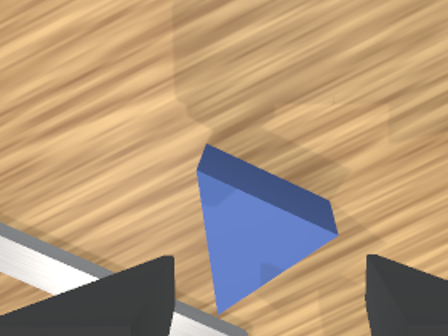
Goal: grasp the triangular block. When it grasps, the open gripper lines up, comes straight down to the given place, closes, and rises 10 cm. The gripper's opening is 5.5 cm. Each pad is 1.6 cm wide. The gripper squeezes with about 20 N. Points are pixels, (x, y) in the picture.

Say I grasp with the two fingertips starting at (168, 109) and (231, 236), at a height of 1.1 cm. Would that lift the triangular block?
No.
